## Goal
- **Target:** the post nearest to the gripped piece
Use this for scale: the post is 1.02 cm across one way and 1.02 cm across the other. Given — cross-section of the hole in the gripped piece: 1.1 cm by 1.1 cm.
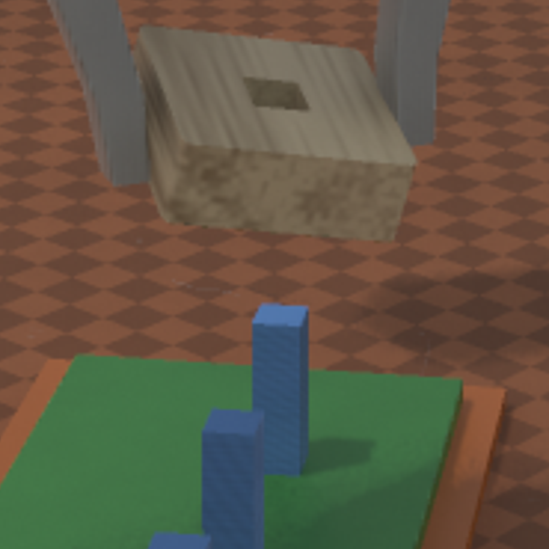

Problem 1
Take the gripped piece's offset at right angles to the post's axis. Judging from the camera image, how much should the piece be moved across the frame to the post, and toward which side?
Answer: 4.3 mm toward the left
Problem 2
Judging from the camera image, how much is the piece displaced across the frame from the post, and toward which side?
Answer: 4.3 mm toward the right
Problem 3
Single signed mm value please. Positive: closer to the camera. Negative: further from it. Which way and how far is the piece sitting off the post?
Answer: 8.8
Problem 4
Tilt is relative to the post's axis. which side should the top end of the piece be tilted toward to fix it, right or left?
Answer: left
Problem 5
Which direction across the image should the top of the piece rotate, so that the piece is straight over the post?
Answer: Left
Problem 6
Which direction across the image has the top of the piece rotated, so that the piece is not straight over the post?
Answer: Right
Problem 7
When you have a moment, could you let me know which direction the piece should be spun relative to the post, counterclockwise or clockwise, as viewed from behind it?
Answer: Clockwise
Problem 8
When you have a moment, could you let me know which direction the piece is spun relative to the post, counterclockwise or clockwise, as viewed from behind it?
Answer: Counterclockwise
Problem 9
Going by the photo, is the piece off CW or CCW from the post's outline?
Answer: It's off 24° CCW.
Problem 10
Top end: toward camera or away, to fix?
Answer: away
